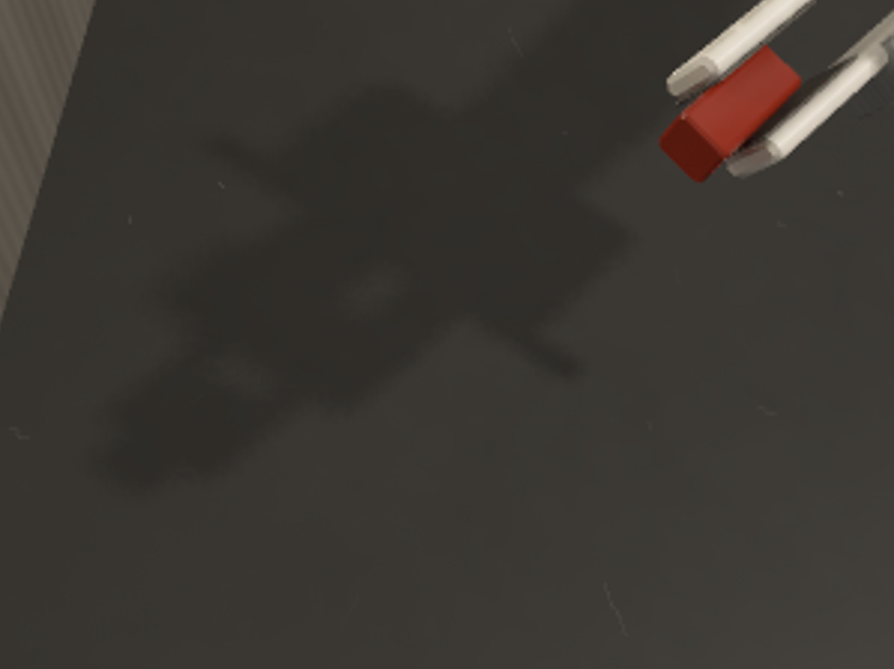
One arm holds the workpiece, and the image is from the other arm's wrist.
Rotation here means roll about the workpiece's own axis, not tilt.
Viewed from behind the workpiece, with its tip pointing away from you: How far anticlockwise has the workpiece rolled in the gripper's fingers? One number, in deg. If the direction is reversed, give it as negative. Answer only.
-12
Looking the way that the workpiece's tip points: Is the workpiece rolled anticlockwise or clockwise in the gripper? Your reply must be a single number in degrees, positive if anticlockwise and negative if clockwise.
-12
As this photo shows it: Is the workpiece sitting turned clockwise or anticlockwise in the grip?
anticlockwise
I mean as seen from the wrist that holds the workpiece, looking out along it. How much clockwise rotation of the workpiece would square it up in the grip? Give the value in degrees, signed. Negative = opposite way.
-12
